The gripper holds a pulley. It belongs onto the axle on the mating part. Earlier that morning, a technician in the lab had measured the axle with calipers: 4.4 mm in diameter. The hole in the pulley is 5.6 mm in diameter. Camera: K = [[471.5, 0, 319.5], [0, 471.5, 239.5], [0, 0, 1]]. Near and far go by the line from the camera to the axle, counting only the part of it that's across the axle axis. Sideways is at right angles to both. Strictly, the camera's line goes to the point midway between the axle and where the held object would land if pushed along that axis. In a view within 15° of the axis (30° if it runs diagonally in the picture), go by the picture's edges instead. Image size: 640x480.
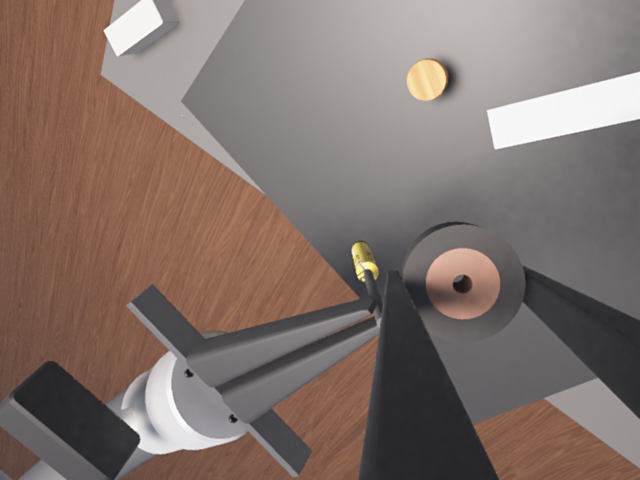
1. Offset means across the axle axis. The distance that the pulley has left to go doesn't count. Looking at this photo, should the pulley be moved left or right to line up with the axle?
It should be moved left.
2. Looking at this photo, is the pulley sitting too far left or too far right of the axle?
It's sitting too far right.
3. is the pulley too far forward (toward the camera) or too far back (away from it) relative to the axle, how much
too far forward, 4.5 mm
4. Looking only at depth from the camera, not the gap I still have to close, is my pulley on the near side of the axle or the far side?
It's on the near side.
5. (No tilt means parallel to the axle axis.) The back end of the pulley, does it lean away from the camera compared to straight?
No
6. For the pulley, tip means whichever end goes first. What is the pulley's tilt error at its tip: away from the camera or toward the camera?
The tip is off by 10° away from the camera.
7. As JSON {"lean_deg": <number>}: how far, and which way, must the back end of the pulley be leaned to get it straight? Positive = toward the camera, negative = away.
{"lean_deg": -10}
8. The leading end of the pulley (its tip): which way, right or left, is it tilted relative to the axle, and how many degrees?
Right, 4°
